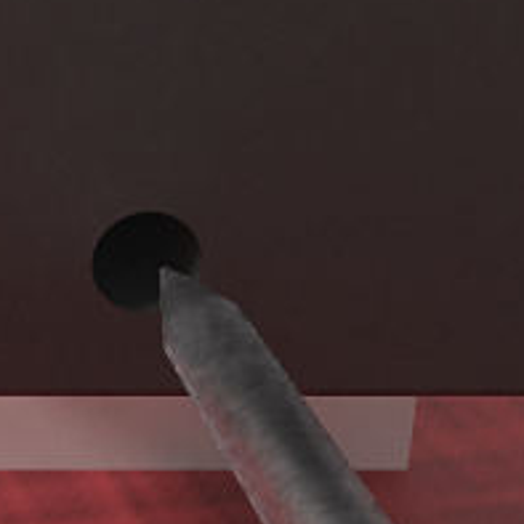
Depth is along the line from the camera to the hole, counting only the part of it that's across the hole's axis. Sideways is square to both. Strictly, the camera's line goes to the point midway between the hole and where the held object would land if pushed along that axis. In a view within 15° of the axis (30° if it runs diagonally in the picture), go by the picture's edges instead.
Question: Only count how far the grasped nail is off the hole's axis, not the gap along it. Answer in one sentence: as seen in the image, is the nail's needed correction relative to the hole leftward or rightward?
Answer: Its needed correction is leftward.

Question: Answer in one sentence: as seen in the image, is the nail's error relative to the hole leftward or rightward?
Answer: Its error is rightward.

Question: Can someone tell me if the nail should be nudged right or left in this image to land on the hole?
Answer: It should be nudged left.
